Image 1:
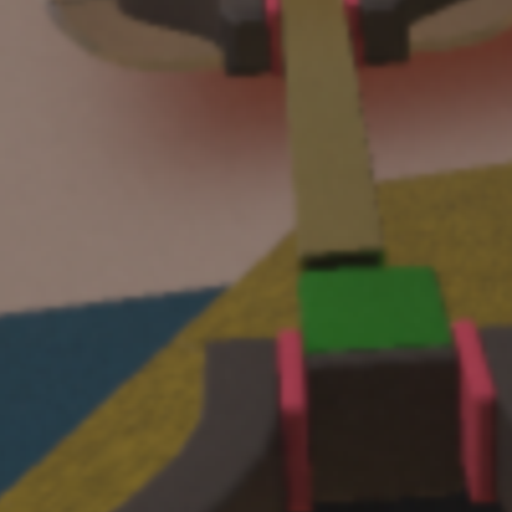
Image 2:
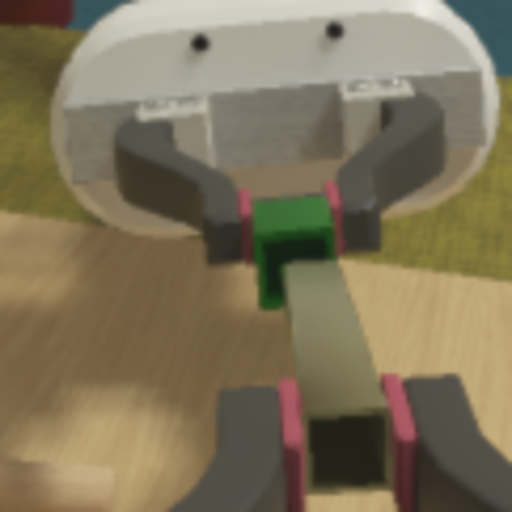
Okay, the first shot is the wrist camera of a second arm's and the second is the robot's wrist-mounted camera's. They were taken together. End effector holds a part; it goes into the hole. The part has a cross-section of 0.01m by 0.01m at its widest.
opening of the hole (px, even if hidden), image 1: (369, 333)
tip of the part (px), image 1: (344, 289)
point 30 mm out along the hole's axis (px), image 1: (353, 238)
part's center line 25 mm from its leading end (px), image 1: (333, 193)
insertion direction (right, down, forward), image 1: [-0.01, 0.32, -0.95]
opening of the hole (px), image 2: (296, 269)
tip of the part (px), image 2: (312, 290)
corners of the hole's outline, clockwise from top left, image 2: (262, 241), (326, 236), (331, 296), (267, 301)
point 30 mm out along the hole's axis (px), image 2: (305, 326)
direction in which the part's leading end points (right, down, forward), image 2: [0.04, -0.16, 0.99]
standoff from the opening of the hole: 12.8 mm
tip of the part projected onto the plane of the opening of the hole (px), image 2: (308, 267)
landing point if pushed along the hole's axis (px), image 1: (350, 333)
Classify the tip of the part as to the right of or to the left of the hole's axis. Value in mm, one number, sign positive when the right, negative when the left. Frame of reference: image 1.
-2.0
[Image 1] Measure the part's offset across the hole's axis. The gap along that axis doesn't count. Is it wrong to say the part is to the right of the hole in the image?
Yes
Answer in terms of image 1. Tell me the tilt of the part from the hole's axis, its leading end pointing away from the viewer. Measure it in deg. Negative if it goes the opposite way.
7
